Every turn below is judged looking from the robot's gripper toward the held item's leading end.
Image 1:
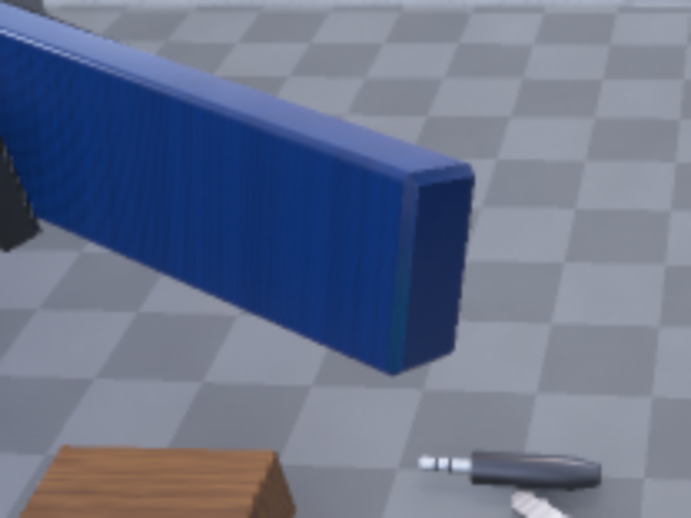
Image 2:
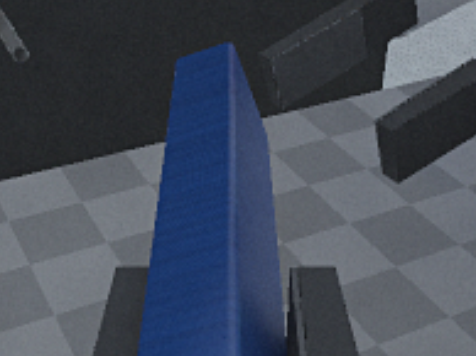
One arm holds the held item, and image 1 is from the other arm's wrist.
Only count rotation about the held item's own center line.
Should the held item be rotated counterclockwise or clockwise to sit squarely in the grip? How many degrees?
19° clockwise
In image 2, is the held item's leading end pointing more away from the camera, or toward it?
Away
